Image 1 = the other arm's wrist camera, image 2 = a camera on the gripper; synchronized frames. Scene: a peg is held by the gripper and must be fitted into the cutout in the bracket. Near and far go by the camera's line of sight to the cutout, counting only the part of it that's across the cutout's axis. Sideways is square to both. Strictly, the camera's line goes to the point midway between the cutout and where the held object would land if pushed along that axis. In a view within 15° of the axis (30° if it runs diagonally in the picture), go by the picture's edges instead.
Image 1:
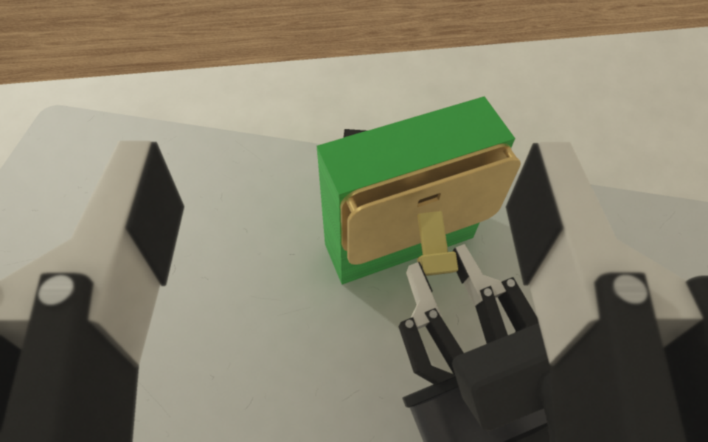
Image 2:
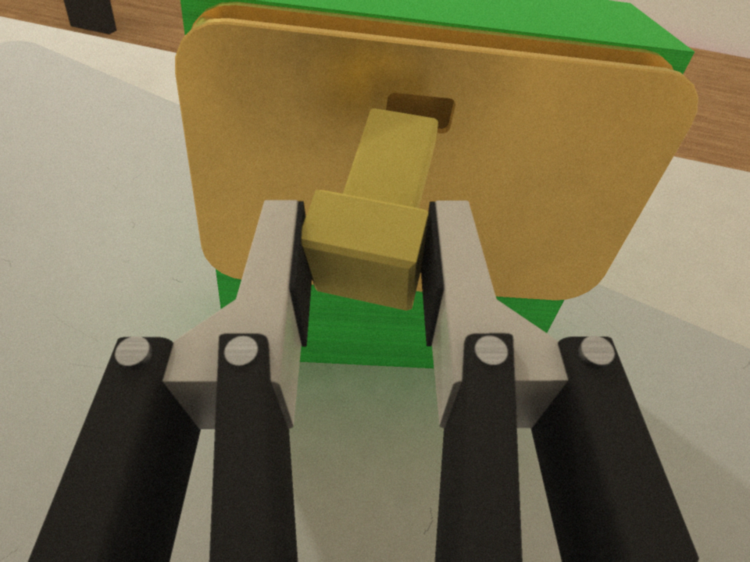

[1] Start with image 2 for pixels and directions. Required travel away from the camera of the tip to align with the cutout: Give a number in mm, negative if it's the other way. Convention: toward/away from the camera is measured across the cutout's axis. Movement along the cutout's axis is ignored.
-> 2.8
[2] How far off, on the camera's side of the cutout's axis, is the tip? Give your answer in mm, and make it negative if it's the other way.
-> 2.8
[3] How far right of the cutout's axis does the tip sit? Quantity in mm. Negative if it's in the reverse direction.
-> -4.0
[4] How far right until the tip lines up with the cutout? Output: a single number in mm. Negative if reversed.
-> 4.0
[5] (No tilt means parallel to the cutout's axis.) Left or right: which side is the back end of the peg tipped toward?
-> Left
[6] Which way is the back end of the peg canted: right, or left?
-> It's canted left.
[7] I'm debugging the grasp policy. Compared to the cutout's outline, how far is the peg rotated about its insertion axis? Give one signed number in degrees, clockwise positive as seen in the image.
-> -6.0°
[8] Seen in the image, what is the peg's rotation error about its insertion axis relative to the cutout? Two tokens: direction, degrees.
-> anticlockwise 6.0
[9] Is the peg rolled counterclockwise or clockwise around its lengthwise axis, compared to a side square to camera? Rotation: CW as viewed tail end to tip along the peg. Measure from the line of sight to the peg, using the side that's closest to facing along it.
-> Counterclockwise
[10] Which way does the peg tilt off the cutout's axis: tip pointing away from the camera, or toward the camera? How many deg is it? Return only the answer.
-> Toward, 18.4°
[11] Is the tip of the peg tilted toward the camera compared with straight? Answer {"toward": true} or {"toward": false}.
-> {"toward": true}
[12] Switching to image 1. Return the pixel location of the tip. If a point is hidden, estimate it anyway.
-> (429, 213)
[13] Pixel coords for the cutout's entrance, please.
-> (429, 200)
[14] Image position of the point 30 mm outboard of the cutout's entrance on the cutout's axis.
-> (450, 237)
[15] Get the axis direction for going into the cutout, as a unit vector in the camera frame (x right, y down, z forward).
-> [-0.37, -0.79, 0.48]
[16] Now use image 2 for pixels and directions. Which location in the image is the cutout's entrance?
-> (419, 113)
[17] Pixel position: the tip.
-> (403, 125)
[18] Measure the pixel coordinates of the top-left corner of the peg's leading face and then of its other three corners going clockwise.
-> (370, 107), (438, 119), (435, 143), (371, 132)
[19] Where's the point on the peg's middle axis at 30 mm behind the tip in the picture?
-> (370, 241)
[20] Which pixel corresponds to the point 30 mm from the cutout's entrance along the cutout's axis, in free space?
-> (433, 183)
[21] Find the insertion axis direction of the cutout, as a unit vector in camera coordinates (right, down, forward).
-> [-0.03, -0.69, 0.73]
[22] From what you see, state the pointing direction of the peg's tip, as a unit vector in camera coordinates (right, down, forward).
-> [0.24, -0.88, 0.41]
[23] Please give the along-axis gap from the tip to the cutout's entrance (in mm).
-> 10.0 mm
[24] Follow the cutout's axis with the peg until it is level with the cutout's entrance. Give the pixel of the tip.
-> (400, 106)
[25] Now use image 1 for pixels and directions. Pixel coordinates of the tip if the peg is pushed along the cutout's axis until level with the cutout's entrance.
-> (422, 201)
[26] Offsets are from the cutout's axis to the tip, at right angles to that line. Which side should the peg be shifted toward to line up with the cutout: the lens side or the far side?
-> the far side
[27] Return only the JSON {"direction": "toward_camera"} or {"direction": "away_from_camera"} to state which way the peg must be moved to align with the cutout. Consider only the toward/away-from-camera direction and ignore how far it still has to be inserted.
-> {"direction": "away_from_camera"}
